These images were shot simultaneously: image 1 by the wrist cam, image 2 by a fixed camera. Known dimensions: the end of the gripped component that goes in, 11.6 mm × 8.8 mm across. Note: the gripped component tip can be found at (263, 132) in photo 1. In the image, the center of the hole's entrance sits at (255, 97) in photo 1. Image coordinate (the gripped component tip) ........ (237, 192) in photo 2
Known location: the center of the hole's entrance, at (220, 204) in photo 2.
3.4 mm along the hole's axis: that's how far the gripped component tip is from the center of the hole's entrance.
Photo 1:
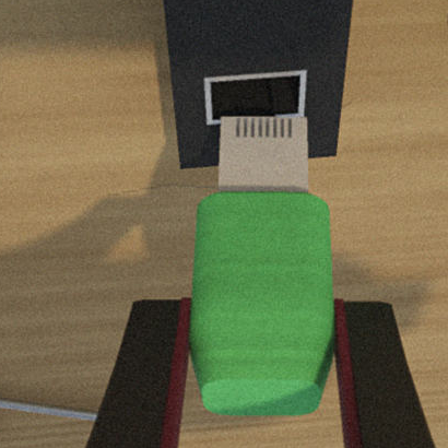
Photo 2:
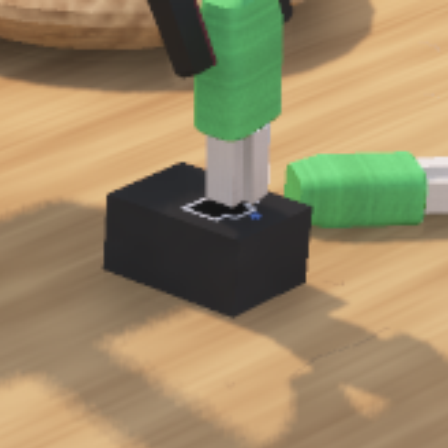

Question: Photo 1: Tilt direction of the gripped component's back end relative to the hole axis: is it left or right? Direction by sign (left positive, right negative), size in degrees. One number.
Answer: +7
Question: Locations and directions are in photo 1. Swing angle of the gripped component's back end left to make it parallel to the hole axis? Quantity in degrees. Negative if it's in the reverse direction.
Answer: -7
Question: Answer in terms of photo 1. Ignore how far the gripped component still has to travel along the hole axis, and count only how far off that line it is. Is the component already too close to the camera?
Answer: No
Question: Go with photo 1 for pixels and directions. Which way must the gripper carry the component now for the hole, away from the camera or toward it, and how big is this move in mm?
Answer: Toward the camera, 3.4 mm.
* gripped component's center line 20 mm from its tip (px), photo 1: (262, 248)
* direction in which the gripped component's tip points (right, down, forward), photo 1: [0.01, -0.84, 0.55]
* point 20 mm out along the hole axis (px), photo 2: (227, 106)
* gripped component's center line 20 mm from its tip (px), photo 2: (238, 97)
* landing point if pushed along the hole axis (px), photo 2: (236, 208)
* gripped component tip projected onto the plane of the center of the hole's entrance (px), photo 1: (261, 114)
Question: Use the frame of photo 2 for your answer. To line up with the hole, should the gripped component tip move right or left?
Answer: left
